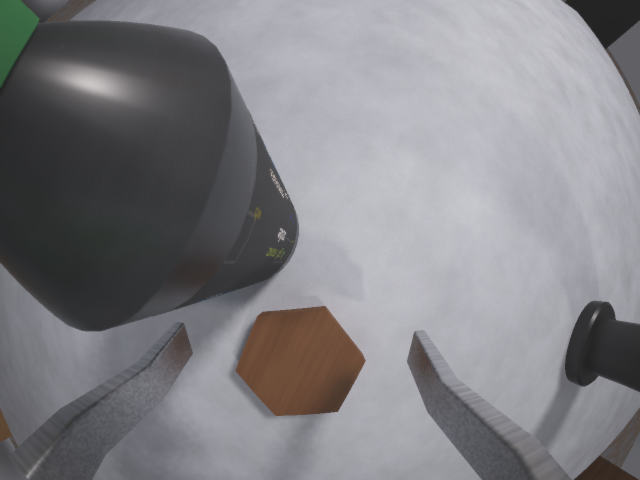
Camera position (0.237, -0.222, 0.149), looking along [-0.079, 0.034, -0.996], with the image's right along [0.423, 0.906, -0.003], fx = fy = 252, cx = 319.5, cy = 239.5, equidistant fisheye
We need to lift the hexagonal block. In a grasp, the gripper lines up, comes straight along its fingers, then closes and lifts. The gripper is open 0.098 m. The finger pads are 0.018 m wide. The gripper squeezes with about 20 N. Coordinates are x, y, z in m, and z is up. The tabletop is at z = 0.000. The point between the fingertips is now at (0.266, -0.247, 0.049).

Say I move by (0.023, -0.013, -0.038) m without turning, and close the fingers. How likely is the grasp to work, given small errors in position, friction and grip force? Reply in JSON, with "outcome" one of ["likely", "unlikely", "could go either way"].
{"outcome": "could go either way"}
